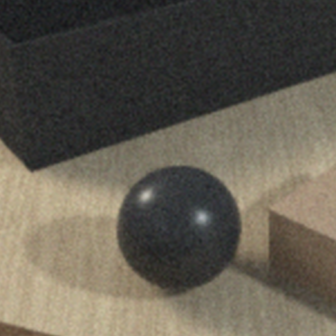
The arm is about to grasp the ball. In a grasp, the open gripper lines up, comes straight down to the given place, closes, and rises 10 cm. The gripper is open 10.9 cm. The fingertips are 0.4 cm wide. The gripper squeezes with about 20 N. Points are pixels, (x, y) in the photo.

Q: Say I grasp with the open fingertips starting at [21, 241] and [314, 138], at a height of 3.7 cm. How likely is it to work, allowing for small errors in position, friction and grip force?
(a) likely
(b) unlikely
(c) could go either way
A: b
